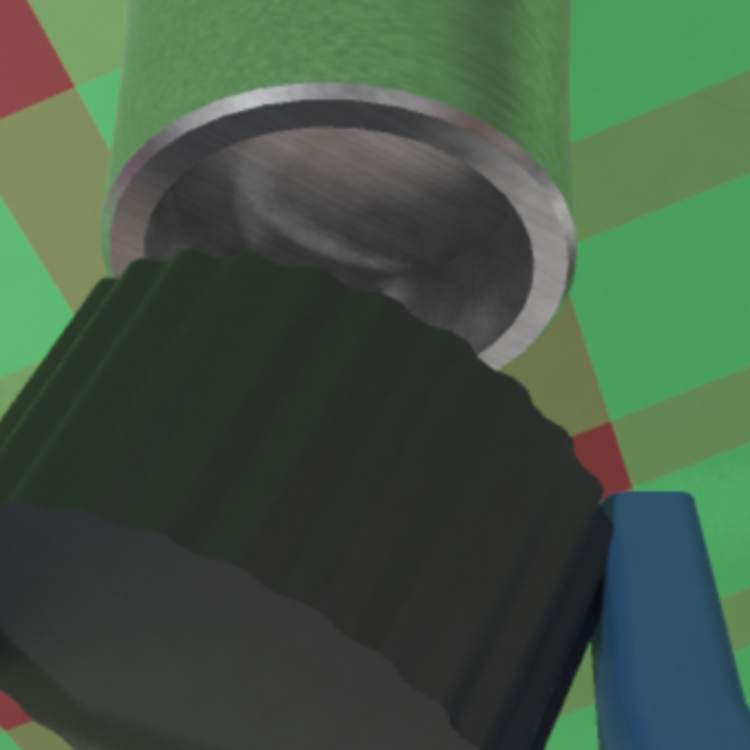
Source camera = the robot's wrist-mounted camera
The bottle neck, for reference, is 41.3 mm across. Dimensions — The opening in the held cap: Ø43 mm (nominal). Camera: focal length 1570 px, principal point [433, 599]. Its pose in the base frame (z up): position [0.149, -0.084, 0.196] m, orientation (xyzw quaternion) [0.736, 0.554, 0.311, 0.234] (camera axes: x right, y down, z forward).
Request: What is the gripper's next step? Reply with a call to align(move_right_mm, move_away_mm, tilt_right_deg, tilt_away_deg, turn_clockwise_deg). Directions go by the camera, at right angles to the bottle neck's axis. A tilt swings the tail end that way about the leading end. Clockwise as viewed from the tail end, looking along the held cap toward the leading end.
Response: align(-0.5, 1.4, 23, 0, 0)

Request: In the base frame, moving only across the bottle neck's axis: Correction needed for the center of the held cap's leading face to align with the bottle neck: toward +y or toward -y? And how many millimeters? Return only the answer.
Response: -y, 1 mm

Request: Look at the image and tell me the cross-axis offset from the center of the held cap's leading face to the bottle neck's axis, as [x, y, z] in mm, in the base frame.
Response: [1.2, -0.7, -0.5]

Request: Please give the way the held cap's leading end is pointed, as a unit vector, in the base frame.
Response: [-0.11, 0.59, -0.80]

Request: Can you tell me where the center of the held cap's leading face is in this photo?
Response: [337, 475]

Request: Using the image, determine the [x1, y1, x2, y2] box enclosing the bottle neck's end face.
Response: [109, 99, 567, 406]

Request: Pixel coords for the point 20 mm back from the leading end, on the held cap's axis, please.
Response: [224, 680]

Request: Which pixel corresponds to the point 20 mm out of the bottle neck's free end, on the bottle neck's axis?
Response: [332, 464]

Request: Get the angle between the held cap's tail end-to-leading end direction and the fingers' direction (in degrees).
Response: 24 degrees

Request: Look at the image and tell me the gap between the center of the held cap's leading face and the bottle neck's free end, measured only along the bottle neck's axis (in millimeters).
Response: 22 mm

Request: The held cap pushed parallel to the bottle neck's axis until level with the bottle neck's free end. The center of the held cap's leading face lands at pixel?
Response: [345, 261]
